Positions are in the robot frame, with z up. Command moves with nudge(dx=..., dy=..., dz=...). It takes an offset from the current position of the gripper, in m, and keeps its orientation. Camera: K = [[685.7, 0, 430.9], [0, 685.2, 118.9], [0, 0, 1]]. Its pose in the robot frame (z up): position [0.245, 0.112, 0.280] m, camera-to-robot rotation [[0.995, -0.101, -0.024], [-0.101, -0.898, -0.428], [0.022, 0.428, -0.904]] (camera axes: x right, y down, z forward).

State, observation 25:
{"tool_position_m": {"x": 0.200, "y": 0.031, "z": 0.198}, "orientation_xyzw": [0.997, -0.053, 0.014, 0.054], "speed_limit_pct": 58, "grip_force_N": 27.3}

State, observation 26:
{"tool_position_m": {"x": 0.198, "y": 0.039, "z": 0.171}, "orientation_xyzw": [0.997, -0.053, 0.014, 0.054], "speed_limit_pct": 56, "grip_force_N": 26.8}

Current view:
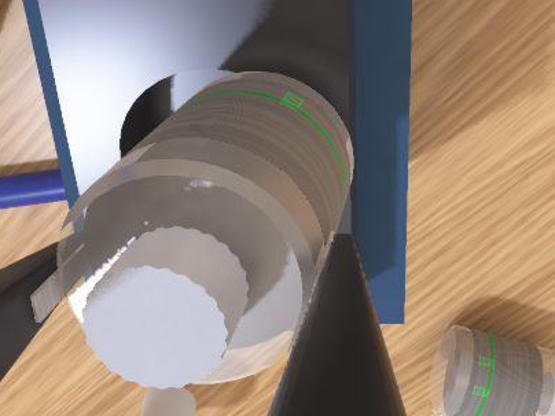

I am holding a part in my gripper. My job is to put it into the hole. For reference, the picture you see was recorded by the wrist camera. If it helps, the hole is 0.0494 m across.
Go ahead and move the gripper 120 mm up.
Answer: nudge(dx=0.000, dy=0.000, dz=0.120)
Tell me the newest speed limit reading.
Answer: 56%
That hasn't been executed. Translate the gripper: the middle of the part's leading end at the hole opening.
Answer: nudge(dx=-0.013, dy=-0.003, dz=-0.005)
